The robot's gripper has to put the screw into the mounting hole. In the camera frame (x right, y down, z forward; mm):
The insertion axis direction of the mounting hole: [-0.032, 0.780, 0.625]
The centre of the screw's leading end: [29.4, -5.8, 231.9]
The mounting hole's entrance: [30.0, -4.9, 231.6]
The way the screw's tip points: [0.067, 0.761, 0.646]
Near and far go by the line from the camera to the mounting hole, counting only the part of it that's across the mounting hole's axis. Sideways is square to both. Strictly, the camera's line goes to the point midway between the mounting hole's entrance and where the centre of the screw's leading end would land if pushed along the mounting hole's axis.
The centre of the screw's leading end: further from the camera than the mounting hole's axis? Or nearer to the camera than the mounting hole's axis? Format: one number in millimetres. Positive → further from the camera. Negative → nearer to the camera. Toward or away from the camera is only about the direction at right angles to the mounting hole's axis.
+1
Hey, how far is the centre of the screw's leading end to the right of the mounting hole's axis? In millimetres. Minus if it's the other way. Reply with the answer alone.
-1
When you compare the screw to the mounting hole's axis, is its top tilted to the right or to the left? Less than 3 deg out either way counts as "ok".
Left
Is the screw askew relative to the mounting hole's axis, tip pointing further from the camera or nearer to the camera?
Further
